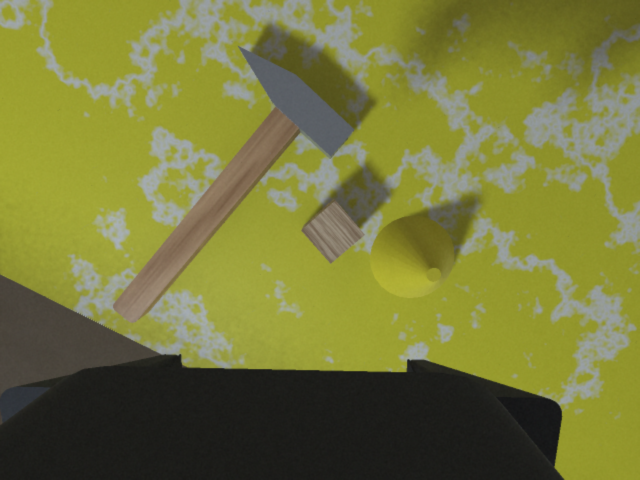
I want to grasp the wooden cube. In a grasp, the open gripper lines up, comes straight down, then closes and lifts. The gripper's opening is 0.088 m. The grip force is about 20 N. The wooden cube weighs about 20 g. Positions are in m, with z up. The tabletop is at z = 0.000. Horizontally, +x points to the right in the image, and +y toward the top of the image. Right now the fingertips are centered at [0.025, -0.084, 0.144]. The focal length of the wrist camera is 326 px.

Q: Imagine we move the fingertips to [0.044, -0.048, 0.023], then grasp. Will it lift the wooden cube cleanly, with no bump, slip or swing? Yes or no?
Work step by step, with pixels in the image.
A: Open fingertips: [274, 229] and [393, 231]
Their height above the table: 0.023 m
Way in: clear.
The fingers overlap it by 0.009 m from their tips.
Width at the pads: 0.044 m
Once gripped, the pads press on it head-on.
Weight: about 20 g
Center of mass: [332, 229], 0.001 m horizontally from the middle of where it's gripped
The pads can hold that.
Answer: Yes

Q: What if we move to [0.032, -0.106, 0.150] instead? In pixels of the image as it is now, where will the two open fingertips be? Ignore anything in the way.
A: [198, 422] and [427, 427]

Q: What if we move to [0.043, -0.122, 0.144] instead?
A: [231, 447] and [446, 452]

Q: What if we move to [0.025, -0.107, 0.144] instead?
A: [185, 415] and [404, 419]

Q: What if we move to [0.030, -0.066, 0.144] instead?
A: [192, 317] and [422, 321]

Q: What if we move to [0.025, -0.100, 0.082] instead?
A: [229, 331] and [379, 334]

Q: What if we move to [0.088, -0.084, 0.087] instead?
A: [336, 308] and [493, 312]

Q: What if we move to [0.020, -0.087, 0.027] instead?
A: [242, 282] and [359, 284]

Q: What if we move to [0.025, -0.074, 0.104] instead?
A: [214, 300] and [387, 304]
